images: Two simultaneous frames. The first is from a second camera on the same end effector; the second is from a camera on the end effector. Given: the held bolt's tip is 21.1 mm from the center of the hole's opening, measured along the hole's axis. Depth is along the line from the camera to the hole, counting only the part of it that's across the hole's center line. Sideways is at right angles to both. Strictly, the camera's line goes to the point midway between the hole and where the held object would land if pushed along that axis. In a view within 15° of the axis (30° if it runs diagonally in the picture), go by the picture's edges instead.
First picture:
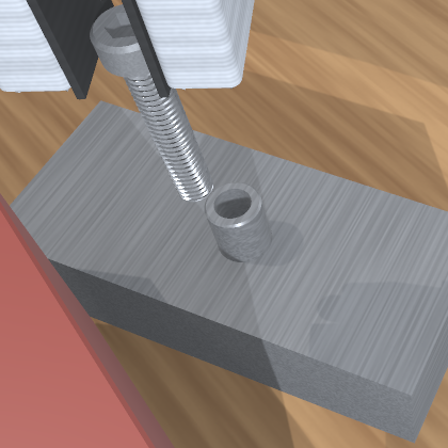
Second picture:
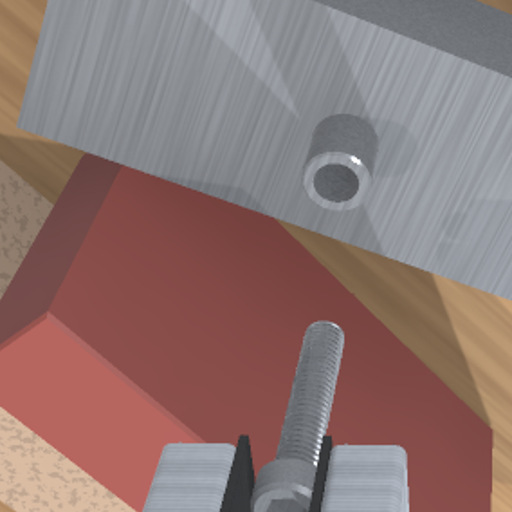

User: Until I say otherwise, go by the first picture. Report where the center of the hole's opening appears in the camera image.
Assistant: (232, 203)
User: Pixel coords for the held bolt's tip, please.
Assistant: (195, 188)
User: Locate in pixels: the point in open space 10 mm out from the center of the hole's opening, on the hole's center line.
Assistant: (221, 169)
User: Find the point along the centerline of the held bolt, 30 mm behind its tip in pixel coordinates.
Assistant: (134, 47)
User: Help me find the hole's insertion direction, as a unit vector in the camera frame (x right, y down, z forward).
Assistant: [0.01, 0.55, 0.83]
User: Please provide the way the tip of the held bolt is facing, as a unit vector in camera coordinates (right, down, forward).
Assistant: [0.02, 0.54, 0.84]
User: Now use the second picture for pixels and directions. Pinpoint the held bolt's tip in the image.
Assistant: (325, 335)
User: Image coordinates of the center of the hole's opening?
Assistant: (336, 183)
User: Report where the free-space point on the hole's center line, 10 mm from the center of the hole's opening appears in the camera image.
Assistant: (328, 219)
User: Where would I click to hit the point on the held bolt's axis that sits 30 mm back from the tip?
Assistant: (291, 489)
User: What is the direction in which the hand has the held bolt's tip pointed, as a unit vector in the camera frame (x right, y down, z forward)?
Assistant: [0.03, -0.55, 0.84]
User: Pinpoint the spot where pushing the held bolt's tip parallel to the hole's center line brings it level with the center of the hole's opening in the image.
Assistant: (342, 251)
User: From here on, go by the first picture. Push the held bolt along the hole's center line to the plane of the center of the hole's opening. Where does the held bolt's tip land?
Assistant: (224, 260)
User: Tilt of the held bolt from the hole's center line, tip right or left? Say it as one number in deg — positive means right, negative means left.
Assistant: +1
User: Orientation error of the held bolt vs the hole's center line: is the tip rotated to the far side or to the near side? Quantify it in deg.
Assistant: 0°
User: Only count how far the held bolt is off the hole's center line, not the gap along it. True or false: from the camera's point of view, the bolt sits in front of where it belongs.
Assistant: True
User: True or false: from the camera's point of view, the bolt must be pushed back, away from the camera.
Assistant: True
